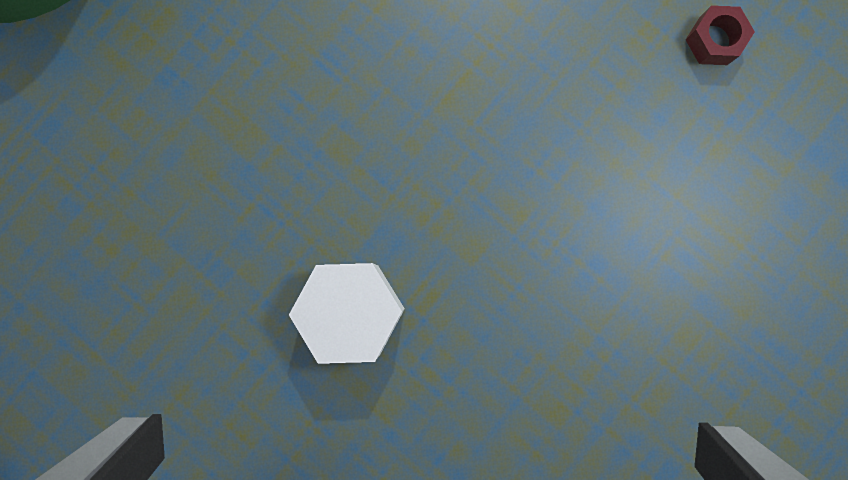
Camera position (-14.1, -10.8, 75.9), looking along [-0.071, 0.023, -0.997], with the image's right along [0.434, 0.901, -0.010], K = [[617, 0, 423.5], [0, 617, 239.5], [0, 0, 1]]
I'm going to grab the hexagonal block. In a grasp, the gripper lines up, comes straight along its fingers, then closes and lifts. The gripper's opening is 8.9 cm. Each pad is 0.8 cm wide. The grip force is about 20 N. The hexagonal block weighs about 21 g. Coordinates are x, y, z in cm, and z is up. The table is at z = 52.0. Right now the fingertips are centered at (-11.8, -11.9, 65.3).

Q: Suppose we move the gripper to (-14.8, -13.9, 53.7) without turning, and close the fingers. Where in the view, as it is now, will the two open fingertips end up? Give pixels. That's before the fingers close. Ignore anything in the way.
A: (219, 305) and (468, 308)

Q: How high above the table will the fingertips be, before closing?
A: 1.7 cm

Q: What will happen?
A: It's held firmly, and lifts cleanly.
